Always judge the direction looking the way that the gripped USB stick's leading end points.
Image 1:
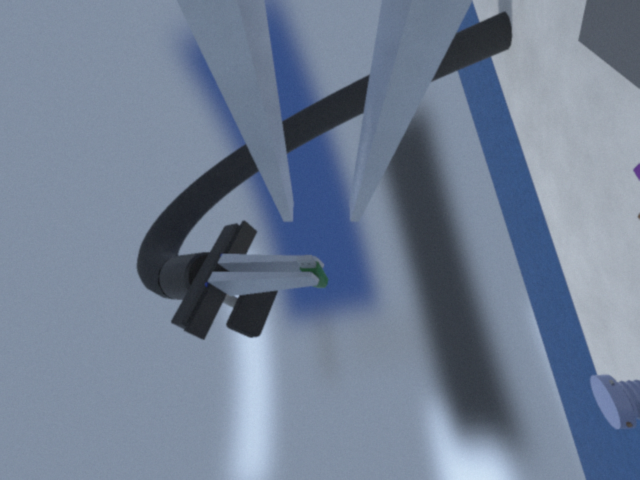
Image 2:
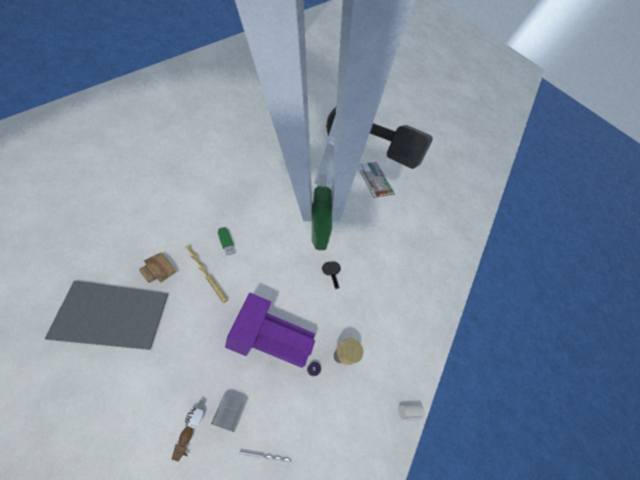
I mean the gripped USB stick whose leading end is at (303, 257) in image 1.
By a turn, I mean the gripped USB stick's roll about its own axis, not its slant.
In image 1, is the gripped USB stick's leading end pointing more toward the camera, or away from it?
Toward
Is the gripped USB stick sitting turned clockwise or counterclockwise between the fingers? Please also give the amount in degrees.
7° clockwise
